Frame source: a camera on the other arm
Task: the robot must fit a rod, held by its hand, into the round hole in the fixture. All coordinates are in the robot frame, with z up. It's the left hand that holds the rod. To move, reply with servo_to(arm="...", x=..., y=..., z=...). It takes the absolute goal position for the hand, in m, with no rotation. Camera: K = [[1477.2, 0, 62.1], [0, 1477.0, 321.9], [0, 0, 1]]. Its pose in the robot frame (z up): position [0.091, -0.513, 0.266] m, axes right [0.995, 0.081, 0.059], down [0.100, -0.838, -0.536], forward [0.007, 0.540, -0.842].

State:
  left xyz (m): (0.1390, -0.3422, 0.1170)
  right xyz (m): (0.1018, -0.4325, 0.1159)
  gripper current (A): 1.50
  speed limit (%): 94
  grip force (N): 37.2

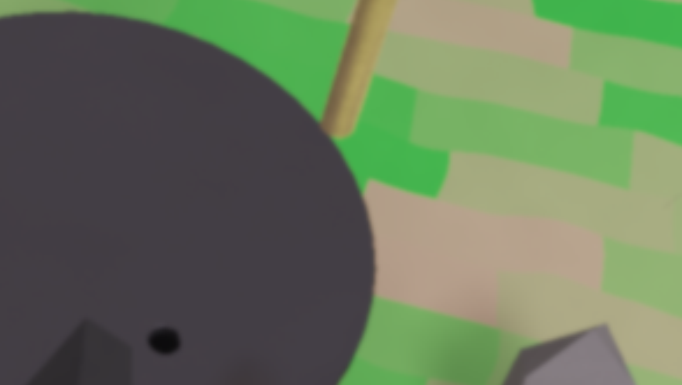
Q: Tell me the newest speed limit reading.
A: 94%
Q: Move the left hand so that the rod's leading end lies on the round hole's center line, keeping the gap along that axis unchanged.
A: servo_to(arm="left", x=0.1153, y=-0.3612, z=0.1170)
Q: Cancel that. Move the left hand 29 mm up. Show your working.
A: Now at (0.1390, -0.3422, 0.1170)
Move by (0.0000, 0.0000, 0.0290)
x: 0.1390 + 0.0000 = 0.1390
y: -0.3422 + 0.0000 = -0.3422
z: 0.1170 + 0.0290 = 0.1460
Answer: servo_to(arm="left", x=0.1390, y=-0.3422, z=0.1460)
